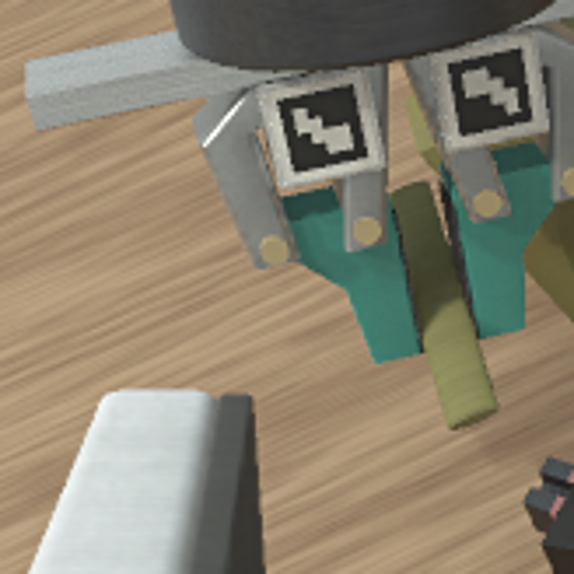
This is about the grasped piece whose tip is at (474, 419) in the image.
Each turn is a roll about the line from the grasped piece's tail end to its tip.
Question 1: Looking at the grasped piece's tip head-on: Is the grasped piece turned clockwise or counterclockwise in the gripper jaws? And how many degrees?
17° counterclockwise

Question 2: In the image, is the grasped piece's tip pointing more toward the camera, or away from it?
Toward
